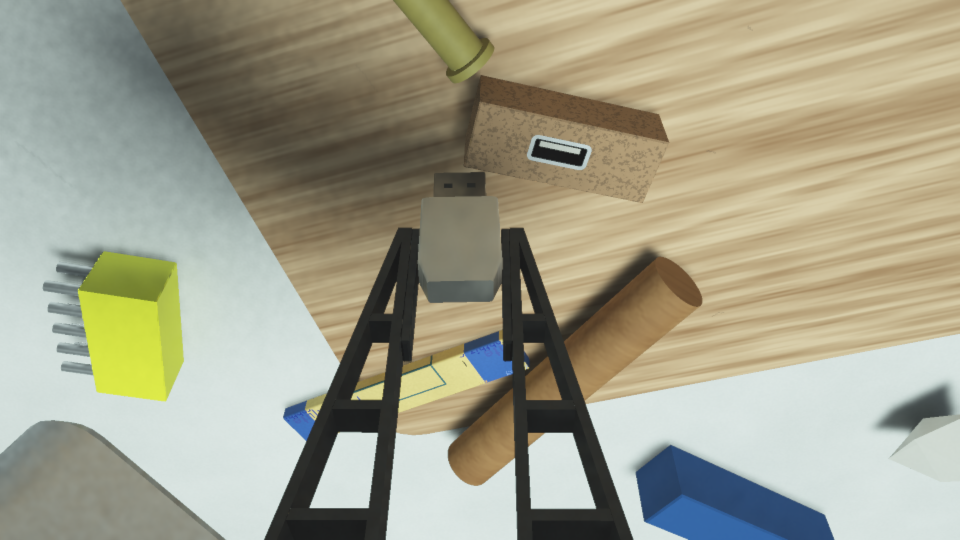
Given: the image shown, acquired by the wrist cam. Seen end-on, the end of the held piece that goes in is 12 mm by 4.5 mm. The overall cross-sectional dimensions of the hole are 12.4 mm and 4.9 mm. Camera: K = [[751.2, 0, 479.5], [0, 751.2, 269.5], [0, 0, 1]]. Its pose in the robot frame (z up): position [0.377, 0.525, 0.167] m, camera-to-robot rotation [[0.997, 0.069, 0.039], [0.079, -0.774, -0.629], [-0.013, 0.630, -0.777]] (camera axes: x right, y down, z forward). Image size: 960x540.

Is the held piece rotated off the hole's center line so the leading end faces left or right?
Left

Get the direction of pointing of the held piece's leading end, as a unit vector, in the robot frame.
[-0.04, 0.02, -1.00]

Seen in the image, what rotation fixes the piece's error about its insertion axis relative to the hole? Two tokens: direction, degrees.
clockwise 13

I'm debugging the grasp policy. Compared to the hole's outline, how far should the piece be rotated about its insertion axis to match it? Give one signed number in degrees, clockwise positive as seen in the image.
13°

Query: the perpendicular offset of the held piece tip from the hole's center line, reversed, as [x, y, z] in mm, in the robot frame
[22.4, 9.1, 0.0]

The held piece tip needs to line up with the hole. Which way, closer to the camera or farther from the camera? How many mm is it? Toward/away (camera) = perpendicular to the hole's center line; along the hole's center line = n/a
Closer, 6.1 mm

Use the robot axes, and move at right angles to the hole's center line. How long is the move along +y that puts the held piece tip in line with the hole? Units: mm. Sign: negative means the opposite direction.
9.1

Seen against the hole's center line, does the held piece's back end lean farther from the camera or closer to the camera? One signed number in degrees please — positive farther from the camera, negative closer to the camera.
1

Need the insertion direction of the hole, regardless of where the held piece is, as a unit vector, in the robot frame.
[0.00, 0.00, -1.00]
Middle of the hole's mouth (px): [559, 152]
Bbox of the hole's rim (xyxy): [530, 138, 588, 167]
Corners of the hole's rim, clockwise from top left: [536, 138], [588, 149], [581, 167], [530, 156]
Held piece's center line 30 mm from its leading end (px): [460, 260]
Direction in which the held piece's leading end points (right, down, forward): [-0.02, -0.65, 0.76]

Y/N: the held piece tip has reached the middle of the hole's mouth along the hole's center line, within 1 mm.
Yes
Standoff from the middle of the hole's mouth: 0.4 mm
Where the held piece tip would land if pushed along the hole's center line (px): [460, 179]
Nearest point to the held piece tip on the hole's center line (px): [559, 153]
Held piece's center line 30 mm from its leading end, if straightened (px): [455, 257]
